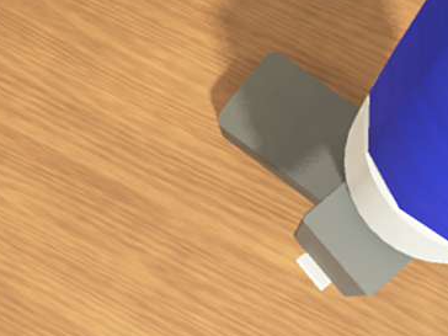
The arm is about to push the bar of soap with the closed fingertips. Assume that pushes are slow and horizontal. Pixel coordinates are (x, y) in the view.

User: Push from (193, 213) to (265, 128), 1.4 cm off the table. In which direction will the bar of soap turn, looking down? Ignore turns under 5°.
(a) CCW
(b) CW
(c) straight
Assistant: b
